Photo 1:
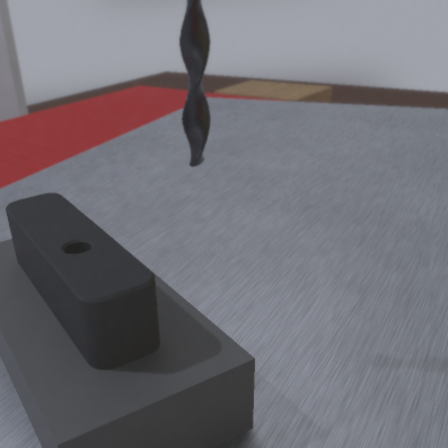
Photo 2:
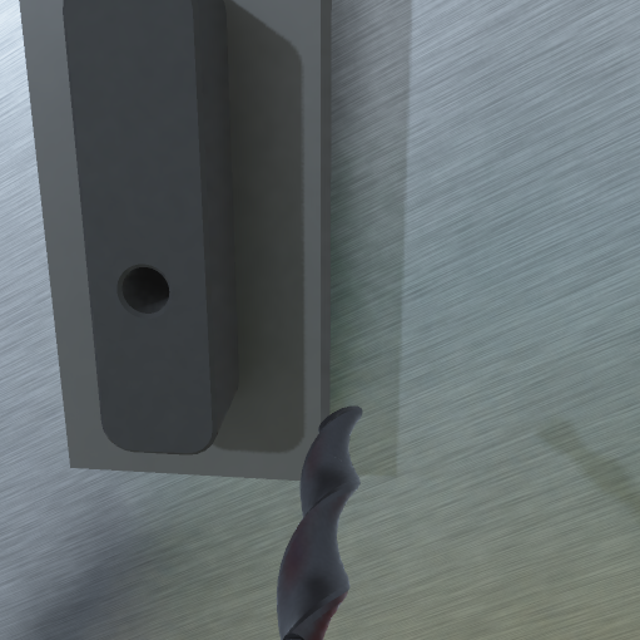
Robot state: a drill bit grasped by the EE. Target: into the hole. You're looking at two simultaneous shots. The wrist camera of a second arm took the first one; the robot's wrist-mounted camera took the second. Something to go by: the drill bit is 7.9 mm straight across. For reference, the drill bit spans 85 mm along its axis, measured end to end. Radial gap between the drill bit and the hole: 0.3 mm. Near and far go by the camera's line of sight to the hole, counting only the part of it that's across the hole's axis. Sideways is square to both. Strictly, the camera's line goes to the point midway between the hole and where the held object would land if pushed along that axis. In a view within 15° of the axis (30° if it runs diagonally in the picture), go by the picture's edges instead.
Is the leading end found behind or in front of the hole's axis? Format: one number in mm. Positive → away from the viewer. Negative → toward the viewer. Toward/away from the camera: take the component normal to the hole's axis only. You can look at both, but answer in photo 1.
3.7

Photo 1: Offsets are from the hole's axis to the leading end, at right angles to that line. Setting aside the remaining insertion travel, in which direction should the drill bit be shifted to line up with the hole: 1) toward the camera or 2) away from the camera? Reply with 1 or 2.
1

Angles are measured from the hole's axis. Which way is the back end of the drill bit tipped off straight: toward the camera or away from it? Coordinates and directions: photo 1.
The back end is tipped toward the camera.

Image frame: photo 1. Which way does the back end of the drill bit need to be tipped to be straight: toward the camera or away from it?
The back end needs to be tipped away from the camera.

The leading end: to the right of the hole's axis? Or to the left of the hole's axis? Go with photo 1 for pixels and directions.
right

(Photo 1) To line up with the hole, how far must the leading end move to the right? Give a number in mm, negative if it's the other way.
-37.7

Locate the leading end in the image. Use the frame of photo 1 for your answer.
(196, 161)

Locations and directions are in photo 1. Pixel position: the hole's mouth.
(77, 246)

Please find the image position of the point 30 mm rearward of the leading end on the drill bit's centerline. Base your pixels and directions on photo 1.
(194, 50)

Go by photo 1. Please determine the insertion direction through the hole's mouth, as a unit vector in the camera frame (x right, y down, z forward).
[0.09, 0.87, 0.49]

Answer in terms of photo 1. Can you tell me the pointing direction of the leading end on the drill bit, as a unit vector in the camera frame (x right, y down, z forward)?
[0.08, 0.84, 0.54]

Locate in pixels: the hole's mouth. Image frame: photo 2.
(144, 291)

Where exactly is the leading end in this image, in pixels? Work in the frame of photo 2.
(340, 421)

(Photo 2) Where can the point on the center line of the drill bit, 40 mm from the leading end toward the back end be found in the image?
(308, 615)

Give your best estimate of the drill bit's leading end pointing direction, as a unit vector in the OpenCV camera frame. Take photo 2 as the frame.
[0.15, -0.36, 0.92]

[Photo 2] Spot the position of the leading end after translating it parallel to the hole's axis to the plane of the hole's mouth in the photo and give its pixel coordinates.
(348, 365)

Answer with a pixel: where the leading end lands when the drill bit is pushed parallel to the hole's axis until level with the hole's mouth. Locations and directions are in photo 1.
(198, 229)
